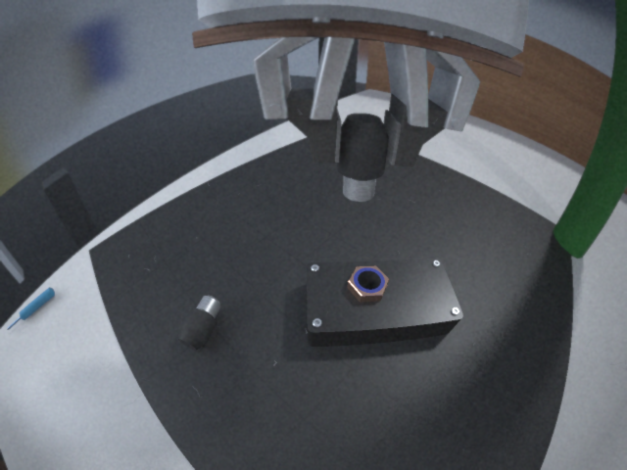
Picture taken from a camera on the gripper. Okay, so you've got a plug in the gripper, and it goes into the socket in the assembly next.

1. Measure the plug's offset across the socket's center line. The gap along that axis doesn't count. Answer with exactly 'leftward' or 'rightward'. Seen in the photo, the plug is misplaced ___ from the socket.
leftward
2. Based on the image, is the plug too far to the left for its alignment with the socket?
Yes
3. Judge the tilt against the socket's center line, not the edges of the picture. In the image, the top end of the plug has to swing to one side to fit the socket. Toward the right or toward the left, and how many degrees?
Toward the right, 2°
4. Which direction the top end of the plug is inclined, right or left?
It is inclined to the left.
